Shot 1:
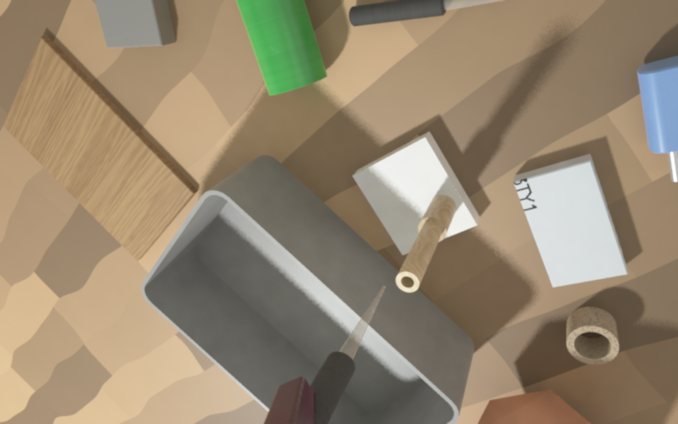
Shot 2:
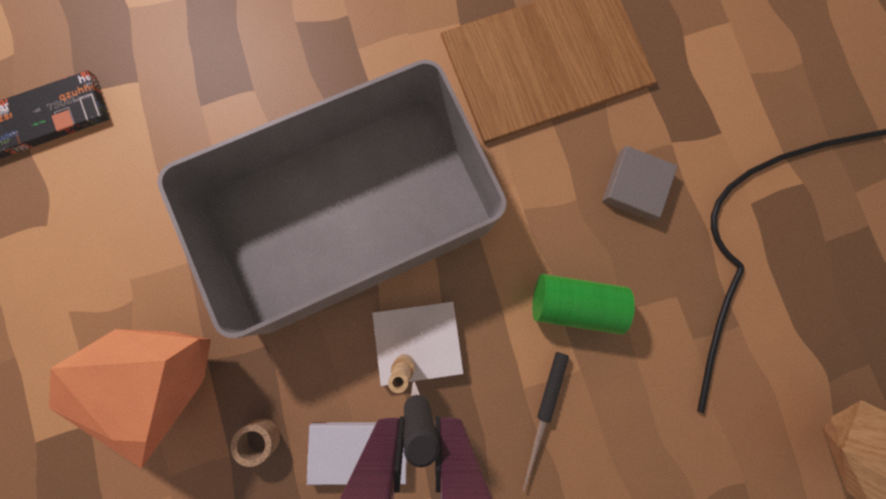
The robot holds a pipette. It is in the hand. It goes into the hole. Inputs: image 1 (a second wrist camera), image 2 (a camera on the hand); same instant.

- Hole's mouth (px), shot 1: (407, 282)
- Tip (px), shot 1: (384, 286)
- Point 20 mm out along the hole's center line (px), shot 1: (394, 310)
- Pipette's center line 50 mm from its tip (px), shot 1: (337, 369)
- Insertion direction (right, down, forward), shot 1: [0.36, -0.42, 0.83]
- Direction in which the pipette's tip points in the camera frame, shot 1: [0.35, -0.38, 0.86]
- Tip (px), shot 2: (413, 383)
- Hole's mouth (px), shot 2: (398, 382)
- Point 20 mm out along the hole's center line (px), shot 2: (395, 389)
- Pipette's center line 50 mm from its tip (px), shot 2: (417, 410)
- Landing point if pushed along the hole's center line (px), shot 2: (414, 378)
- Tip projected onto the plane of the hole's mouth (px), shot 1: (395, 266)
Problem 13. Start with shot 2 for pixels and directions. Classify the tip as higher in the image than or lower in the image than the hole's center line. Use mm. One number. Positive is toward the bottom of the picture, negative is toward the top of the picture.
-2.1
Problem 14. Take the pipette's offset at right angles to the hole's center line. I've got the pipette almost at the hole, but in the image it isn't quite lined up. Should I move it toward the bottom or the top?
bottom
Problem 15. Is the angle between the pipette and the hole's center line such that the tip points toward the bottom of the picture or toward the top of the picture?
Up
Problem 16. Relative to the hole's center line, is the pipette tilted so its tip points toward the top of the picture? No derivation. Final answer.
Yes
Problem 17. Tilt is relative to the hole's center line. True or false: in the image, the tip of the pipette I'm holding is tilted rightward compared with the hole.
False
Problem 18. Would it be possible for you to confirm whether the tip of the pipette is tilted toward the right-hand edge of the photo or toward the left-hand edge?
It is tilted toward the left-hand edge.
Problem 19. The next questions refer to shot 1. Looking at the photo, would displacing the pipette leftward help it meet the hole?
No
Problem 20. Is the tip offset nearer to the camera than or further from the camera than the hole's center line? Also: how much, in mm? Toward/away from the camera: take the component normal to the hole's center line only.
Nearer, 4.1 mm
